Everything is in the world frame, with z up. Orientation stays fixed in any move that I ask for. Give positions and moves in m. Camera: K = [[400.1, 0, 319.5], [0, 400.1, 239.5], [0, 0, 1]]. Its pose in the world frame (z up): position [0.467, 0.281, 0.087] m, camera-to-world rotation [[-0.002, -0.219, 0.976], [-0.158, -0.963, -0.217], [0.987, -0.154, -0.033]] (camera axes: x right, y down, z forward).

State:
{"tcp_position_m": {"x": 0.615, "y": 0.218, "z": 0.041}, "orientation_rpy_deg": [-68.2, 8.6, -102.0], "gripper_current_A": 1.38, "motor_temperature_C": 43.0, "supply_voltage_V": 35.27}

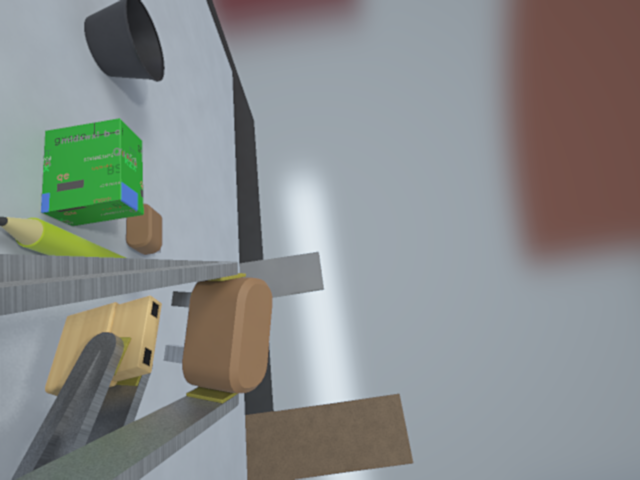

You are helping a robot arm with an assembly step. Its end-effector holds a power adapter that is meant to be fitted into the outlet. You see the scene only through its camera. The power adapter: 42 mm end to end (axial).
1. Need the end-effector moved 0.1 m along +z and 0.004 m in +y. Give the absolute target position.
{"x": 0.615, "y": 0.222, "z": 0.141}
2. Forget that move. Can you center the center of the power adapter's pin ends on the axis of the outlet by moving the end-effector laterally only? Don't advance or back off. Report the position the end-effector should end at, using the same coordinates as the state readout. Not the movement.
{"x": 0.618, "y": 0.216, "z": 0.042}
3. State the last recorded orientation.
[-68.2, 8.6, -102.0]
